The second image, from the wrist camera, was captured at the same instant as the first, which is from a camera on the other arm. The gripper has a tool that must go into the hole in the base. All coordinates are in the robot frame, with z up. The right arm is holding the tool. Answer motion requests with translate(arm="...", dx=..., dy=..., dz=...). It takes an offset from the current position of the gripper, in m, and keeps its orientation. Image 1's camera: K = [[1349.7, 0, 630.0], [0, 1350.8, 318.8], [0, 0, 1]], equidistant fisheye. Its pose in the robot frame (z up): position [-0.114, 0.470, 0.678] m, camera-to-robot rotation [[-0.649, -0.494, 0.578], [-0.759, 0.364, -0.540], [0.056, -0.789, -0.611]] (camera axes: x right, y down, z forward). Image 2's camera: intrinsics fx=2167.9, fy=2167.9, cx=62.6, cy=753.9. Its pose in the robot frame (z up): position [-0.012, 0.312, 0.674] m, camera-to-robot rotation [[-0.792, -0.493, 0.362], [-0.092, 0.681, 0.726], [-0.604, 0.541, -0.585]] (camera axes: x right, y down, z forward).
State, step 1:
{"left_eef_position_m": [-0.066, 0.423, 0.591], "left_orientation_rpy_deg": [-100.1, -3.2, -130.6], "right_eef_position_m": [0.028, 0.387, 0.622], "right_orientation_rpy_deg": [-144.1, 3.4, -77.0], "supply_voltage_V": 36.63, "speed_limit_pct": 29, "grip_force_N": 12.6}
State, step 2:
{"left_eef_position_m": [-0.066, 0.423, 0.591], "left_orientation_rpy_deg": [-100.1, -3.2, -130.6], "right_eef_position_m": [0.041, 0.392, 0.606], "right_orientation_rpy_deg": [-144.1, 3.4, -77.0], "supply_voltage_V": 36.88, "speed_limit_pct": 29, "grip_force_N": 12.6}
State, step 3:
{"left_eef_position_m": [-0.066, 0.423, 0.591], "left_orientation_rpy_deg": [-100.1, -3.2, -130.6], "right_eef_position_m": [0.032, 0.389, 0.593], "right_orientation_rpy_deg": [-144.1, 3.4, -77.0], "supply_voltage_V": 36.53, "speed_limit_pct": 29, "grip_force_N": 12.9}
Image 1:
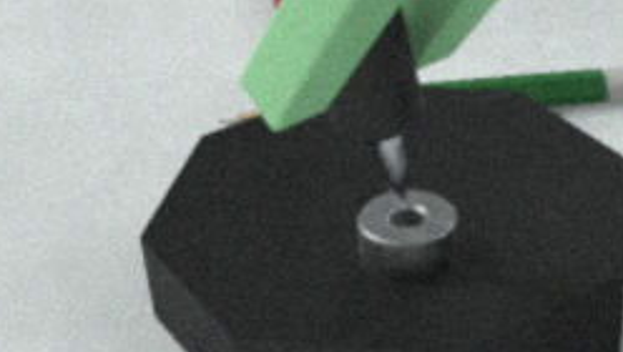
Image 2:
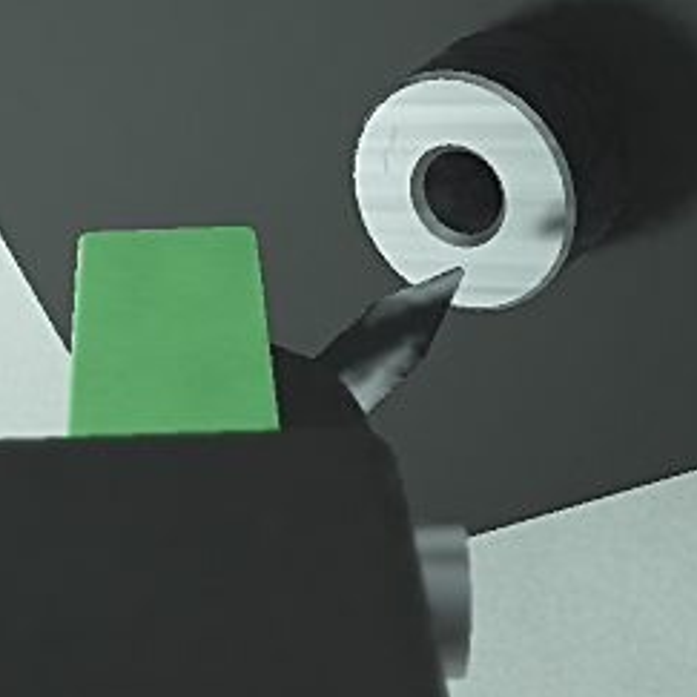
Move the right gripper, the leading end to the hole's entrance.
translate(arm="right", dx=0.003, dy=-0.002, dz=-0.004)
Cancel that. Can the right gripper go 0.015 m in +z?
translate(arm="right", dx=0.000, dy=0.000, dz=0.015)
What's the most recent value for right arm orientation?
[-144.1, 3.4, -77.0]
